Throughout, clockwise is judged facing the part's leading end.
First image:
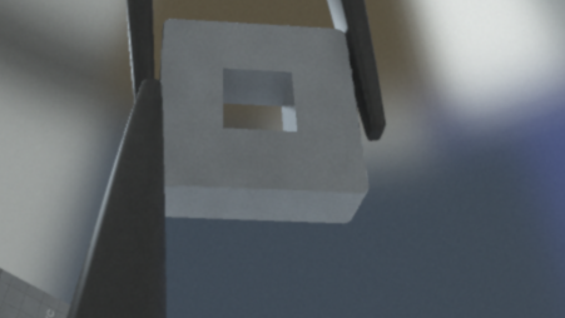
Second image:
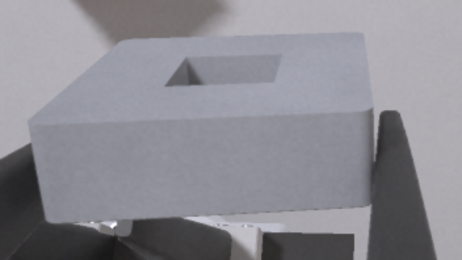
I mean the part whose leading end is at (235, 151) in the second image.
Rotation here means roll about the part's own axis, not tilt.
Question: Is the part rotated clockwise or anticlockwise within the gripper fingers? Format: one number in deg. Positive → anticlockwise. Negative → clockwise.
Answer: -4
